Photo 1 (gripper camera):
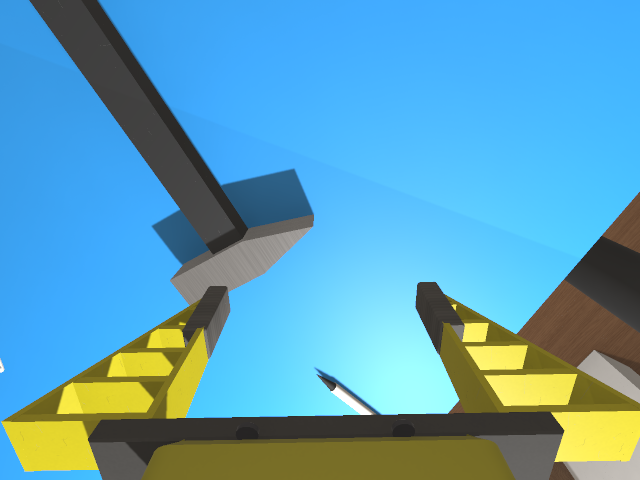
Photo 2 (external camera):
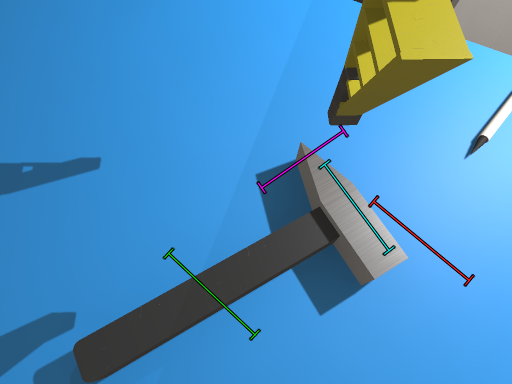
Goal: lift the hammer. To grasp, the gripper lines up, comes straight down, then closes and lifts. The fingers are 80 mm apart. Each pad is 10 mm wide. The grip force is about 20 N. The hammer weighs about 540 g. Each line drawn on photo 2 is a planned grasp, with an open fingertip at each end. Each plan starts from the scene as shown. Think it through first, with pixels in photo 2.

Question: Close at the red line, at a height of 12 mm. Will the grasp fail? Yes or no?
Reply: Open fingertips: (373, 201) and (469, 280)
Way in: clear.
Between the pads: nothing. They close 8 mm to the side of it.
Answer: Yes

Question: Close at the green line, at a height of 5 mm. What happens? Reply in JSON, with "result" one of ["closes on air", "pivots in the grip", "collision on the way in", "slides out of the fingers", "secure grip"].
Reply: Open fingertips: (168, 253) and (255, 334)
Way in: clear.
The fingers overlap it by 16 mm from their tips.
Width at the pads: 29 mm
Once gripped, the pads press on it about 20° from head-on.
Weight: about 540 g
Center of mass: (334, 225), 96 mm horizontally from the middle of where it's gripped
That's more twist than the pads can resist.
Answer: {"result": "pivots in the grip"}
